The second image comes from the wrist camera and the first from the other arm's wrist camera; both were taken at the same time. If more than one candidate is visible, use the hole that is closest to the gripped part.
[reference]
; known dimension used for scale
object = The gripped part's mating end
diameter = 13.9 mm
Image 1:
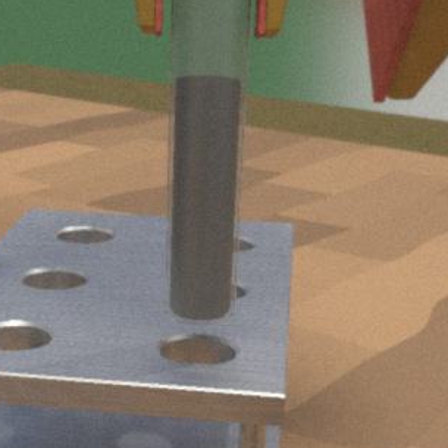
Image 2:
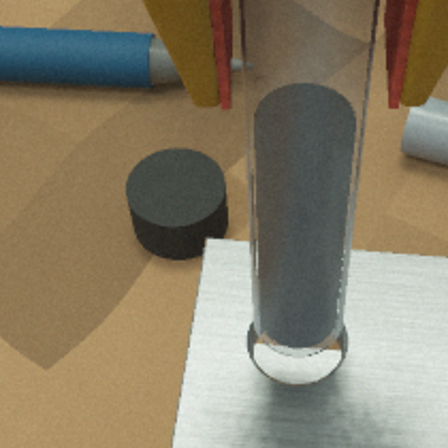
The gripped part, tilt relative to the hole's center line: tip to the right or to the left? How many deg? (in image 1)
0 degrees
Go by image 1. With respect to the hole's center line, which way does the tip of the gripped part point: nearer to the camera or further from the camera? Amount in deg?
0 degrees
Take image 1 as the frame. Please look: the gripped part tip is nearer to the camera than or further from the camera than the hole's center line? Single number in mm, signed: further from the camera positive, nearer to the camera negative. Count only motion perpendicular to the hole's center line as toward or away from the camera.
+1
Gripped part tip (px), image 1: x=199, y=314
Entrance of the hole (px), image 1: x=198, y=349
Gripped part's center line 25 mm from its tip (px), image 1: x=204, y=188
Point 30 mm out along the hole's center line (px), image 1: x=204, y=200
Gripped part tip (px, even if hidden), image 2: x=297, y=320
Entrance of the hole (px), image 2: x=297, y=340
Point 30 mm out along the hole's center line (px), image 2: x=299, y=229
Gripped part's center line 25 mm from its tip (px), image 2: x=301, y=224
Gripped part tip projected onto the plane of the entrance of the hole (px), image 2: x=297, y=343
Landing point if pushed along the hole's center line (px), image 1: x=198, y=347
